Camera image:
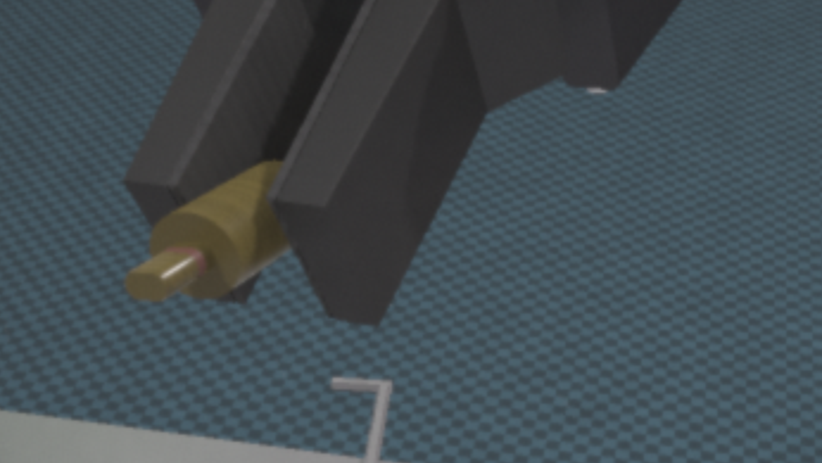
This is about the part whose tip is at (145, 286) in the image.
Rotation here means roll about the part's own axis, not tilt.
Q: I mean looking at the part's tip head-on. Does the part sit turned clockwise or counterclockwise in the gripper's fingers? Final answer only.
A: Counterclockwise

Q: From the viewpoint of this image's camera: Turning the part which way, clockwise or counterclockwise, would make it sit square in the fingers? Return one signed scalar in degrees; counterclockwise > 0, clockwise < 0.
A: -5.6
